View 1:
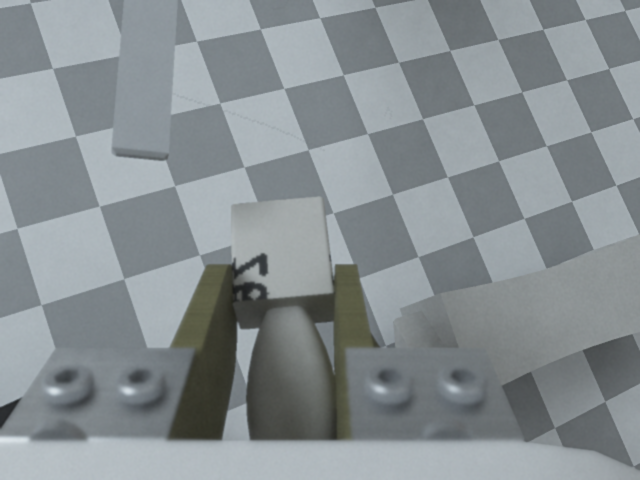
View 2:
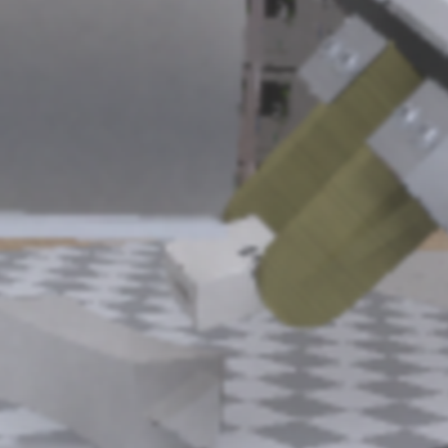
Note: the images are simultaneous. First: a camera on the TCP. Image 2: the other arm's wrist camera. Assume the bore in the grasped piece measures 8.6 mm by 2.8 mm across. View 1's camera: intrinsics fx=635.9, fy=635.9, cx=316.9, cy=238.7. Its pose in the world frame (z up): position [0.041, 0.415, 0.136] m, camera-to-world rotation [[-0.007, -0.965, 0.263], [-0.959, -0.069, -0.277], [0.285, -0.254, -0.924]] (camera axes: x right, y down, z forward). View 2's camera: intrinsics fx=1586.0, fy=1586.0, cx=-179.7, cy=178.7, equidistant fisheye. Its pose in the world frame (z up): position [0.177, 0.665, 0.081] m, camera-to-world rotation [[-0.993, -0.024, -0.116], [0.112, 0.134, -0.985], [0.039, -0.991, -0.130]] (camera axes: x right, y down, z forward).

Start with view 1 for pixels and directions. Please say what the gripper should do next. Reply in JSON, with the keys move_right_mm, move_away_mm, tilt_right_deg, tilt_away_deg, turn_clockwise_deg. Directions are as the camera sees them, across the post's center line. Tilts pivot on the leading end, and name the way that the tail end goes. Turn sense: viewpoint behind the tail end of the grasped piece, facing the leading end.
{"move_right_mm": -23.3, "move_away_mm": -18.4, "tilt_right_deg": -2, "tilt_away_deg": 18, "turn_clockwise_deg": 17}

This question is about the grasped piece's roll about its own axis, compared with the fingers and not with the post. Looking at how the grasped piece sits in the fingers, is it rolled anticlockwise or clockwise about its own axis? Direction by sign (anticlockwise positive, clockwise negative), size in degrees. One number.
1

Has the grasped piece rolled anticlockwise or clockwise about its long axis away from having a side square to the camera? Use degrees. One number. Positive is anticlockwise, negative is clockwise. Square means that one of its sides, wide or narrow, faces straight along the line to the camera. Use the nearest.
1
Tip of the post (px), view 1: (139, 157)
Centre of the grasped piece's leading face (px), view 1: (279, 216)
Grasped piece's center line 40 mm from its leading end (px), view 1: (294, 433)
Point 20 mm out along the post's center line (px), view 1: (130, 286)
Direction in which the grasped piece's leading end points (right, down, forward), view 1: [-0.09, -0.84, 0.53]
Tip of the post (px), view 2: (221, 229)
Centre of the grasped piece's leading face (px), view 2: (180, 288)
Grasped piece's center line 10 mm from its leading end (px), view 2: (229, 272)
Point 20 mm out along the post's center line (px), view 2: (327, 230)
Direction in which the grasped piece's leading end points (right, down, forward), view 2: [-0.96, 0.28, -0.07]
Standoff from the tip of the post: 3 mm
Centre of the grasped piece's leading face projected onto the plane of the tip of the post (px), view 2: (166, 288)
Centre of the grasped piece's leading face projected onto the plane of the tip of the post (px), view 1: (279, 202)

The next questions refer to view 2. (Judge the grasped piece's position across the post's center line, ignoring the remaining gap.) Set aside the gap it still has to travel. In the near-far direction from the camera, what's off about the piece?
It's too far from the camera.
